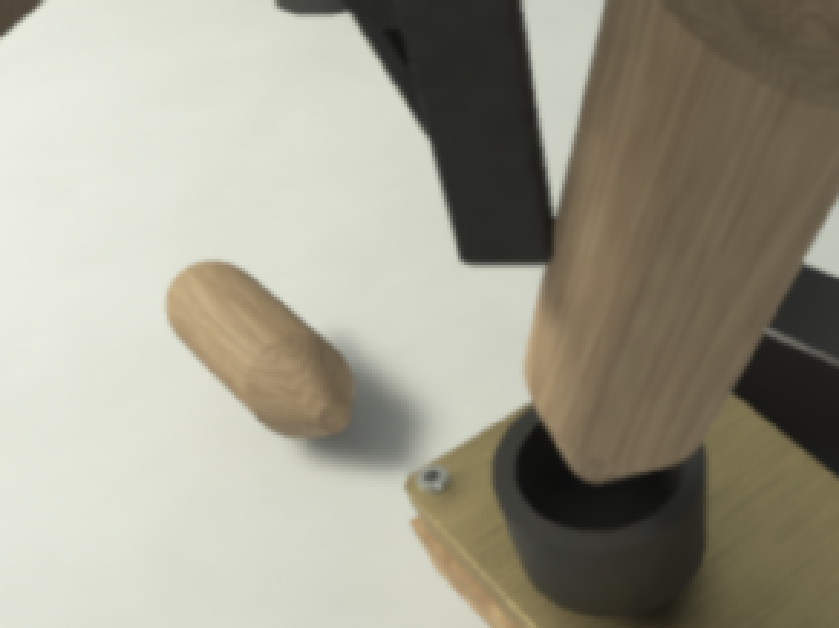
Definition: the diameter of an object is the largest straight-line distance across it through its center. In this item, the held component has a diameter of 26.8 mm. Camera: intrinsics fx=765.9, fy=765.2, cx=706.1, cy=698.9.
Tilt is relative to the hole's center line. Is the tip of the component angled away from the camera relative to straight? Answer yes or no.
yes
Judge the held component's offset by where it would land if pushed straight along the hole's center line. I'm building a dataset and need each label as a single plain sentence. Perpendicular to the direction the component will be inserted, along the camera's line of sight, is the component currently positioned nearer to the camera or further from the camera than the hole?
It is positioned nearer to the camera.
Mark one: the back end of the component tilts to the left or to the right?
right
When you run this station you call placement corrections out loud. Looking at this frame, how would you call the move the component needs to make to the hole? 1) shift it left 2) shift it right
2
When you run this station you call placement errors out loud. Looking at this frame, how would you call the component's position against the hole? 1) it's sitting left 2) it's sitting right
1
